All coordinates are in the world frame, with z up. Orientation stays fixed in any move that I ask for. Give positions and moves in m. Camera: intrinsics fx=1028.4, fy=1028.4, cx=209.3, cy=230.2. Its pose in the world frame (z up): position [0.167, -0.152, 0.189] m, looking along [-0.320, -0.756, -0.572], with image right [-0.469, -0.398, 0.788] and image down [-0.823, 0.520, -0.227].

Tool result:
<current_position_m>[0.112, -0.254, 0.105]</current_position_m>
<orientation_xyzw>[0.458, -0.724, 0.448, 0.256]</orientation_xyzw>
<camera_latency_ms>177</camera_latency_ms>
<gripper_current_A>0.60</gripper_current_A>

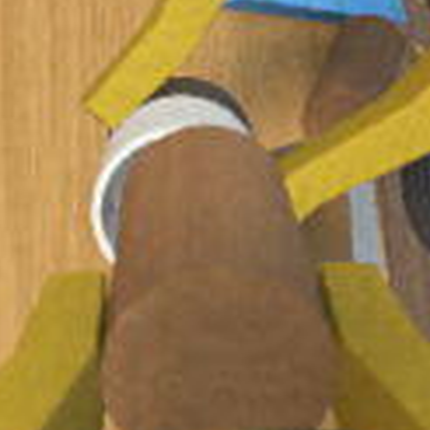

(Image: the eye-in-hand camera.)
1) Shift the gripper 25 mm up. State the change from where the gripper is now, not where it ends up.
[0.000, 0.000, 0.025]
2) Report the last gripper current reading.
0.60 A
